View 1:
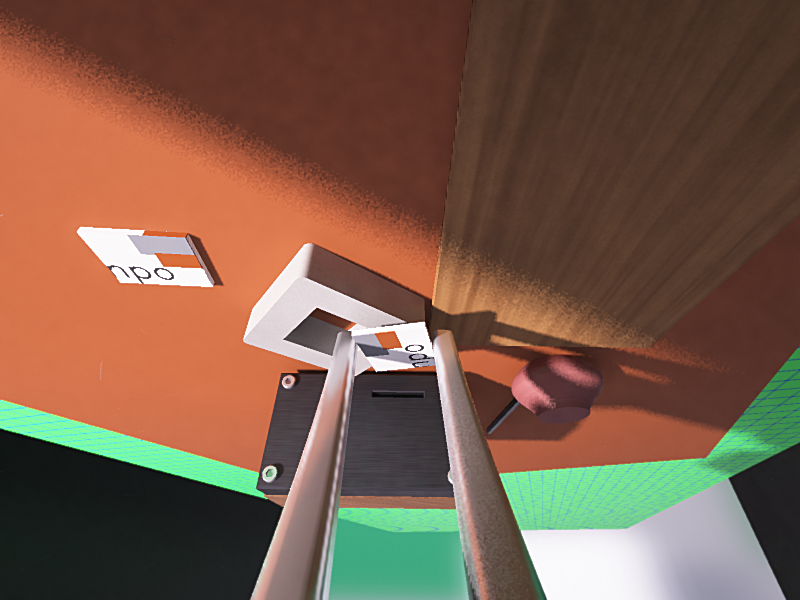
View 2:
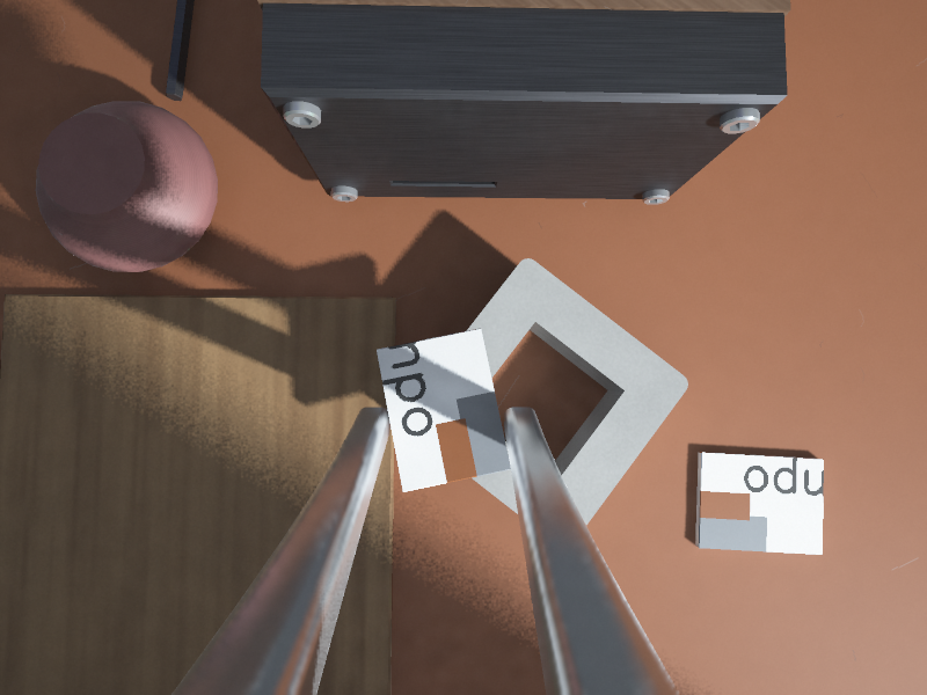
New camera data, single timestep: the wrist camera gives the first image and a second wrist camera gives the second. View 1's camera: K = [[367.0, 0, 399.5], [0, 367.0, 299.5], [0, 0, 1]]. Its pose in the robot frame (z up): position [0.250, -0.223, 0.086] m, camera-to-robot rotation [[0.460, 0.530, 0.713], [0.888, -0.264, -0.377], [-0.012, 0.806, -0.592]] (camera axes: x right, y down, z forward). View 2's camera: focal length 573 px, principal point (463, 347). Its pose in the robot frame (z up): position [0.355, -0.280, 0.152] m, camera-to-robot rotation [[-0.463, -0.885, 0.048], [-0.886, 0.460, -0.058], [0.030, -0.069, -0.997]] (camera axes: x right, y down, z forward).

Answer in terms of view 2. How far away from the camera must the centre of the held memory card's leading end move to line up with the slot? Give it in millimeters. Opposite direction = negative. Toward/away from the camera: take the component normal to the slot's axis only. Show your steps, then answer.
View 2: leading end at (429, 339), slot at (443, 183)
View 1: leading end at (406, 365), slot at (398, 394)
Let g be the gap along the axis, d the offset away from view 2's camera, and s the offset to the right in view 2
s ≈ -3.3 mm
In view 2 it looks 34.0 mm out along the axis: 0.94 g + 0.34 d = 34.0
In view 1 it looks 10.7 mm out along the axis: 0.37 g + 0.93 d + 0.03 s = 10.7
Solving: g = 37.3 mm, d = -3.2 mm
=> 3.2

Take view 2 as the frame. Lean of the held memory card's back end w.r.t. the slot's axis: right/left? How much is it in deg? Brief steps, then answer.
Leading end at (429, 339)
30 mm back along its center line: (455, 471)
If it were straight, that would be at (428, 473)
The difference has a component of 26.9 px right
At about 4.52 px/mm, that's 26.9 / 4.52 = 6.0 mm
Its back end leans asin(6.0 / 30) = 12° that way, so its leading end points left
=> 12° right

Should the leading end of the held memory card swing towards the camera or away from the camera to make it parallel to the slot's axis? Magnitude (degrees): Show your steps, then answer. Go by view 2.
If it were straight, the held memory card would be seen about 85° from end-on
It's seen about 80° from end-on
Its back end leans 85 - 80 = 5° towards the camera, so its leading end points away from the camera
=> 5° towards
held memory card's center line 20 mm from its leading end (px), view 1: (395, 344)
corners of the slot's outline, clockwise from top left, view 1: (372, 391), (423, 392), (423, 397), (372, 396)
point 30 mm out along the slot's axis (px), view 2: (443, 309)
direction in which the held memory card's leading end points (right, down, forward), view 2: [-0.20, -0.97, 0.14]
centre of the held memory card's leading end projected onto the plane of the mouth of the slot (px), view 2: (429, 178)
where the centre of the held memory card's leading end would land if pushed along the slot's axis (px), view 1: (404, 401)

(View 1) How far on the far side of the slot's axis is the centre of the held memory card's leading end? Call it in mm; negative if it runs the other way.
-3.4

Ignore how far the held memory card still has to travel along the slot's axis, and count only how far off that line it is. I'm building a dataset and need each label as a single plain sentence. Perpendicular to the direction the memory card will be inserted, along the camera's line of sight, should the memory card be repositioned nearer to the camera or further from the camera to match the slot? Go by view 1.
It should be repositioned further from the camera.
